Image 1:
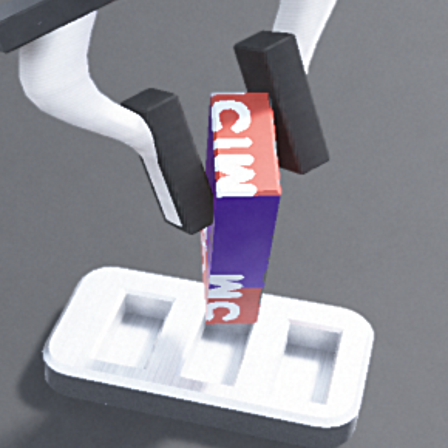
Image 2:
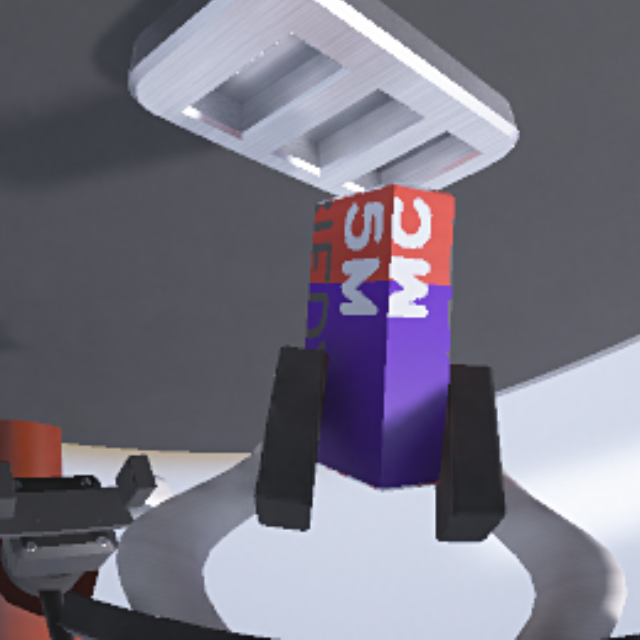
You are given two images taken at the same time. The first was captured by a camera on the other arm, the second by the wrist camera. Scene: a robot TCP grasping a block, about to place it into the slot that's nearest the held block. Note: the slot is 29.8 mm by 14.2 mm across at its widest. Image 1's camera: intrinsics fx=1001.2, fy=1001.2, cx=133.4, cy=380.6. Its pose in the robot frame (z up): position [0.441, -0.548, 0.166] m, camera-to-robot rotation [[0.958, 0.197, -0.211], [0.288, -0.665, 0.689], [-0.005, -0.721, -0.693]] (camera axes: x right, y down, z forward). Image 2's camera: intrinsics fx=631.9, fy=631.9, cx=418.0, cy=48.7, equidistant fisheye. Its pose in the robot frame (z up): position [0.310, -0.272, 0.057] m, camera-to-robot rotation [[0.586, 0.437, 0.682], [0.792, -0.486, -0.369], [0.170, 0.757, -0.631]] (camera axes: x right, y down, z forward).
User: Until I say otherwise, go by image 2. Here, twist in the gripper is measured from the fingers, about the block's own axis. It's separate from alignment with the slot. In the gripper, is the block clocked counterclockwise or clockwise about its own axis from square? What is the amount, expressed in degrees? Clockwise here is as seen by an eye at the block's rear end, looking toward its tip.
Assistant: 30° clockwise
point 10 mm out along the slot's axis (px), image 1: [220, 315]
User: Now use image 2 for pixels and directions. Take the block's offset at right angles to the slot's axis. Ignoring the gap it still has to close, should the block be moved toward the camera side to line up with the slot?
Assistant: No
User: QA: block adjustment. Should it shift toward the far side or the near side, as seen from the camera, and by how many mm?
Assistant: Far side, 3.6 mm
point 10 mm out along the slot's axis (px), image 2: [351, 176]
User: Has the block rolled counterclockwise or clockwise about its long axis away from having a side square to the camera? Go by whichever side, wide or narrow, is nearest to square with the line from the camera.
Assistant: clockwise
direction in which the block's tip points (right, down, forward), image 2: [0.04, -0.90, 0.43]
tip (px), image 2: [380, 197]
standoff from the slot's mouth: 17.8 mm
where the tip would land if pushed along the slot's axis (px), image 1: [224, 328]
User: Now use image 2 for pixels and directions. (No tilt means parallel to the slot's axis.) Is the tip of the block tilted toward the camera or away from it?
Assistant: toward
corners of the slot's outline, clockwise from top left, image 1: [206, 305], [254, 314], [231, 383], [179, 373]
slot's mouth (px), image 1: [218, 342]
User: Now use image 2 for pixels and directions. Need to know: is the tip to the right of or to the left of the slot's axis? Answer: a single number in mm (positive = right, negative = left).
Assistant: 5.2
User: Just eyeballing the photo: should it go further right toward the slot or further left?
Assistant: It should go further left.
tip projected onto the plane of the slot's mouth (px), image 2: [369, 124]
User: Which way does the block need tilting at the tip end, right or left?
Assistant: Left
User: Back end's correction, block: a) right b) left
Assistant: a
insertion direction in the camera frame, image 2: [-0.17, -0.76, 0.63]
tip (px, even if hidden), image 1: [228, 278]
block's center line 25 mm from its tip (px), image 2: [373, 322]
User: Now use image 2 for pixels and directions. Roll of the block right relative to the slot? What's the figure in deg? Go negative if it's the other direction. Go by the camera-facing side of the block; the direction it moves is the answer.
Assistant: -17
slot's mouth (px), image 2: [346, 136]
